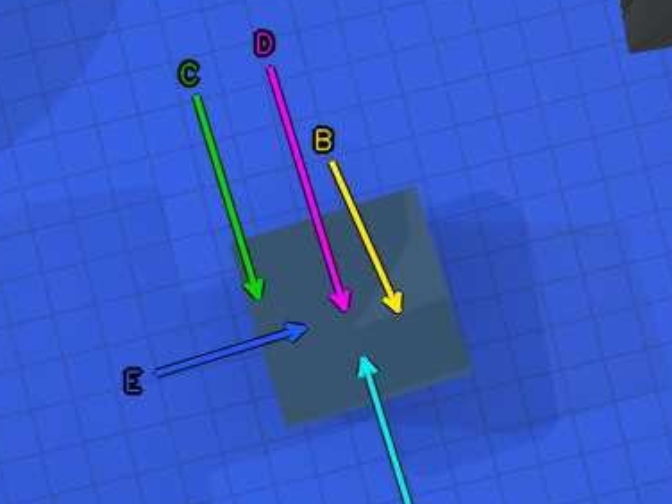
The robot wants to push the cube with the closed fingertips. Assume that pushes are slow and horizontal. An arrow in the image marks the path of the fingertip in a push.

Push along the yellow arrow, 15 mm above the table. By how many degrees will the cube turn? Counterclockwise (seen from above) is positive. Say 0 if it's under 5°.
-28

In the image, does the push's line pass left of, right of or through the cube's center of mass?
Right of it

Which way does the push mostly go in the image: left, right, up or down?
down

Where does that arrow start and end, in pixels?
From (332, 162) to (397, 309)
